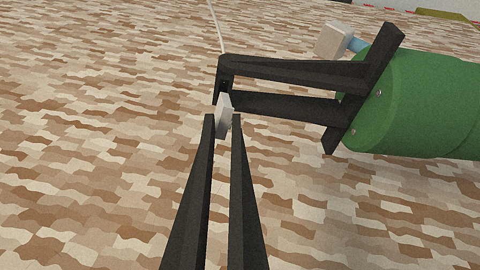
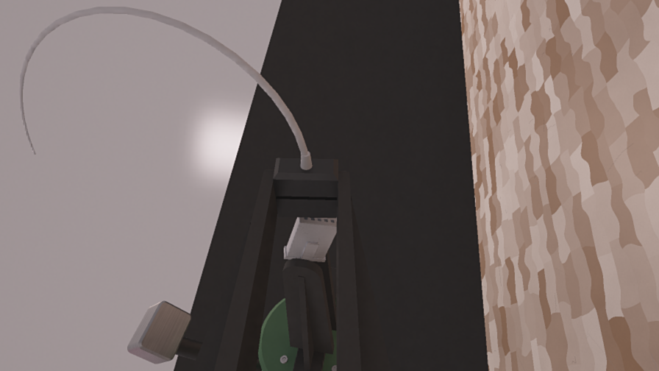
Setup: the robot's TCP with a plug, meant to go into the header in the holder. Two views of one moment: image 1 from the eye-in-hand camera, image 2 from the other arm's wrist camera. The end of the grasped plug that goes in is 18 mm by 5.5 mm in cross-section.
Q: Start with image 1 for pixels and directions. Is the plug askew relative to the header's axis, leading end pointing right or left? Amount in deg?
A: left, 7 degrees
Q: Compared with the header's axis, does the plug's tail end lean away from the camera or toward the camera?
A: toward
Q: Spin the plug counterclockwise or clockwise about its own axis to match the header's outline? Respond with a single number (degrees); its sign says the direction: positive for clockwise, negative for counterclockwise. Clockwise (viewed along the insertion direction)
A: -8
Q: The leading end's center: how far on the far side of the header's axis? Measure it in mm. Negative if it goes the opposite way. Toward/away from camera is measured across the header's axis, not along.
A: +4.7
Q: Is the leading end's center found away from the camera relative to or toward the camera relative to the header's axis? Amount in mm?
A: away, 4.7 mm
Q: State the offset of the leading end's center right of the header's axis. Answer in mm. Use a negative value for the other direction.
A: -0.2
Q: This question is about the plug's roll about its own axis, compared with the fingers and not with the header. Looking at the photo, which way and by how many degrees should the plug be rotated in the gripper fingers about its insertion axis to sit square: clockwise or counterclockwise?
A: counterclockwise, 17°
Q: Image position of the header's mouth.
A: [222, 91]
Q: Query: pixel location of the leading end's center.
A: [220, 105]
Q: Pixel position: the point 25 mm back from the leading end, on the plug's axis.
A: [224, 123]
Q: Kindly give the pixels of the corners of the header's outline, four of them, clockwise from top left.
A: [219, 78], [229, 80], [225, 103], [216, 102]
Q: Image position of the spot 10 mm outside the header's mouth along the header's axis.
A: [221, 101]
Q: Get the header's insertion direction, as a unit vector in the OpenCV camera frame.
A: [0.02, -0.69, 0.72]
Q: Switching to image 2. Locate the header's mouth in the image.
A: [308, 206]
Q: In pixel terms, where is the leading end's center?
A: [319, 219]
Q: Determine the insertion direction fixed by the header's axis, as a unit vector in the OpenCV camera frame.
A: [0.01, -0.67, -0.74]
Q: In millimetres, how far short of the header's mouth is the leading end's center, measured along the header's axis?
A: 8.5 mm
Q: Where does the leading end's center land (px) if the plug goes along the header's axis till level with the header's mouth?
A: [319, 207]
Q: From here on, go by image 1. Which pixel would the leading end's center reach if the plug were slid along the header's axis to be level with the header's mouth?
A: [221, 97]
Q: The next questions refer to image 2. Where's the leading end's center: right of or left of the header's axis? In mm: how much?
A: right, 4.6 mm
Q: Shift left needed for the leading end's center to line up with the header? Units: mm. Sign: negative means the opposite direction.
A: +4.6
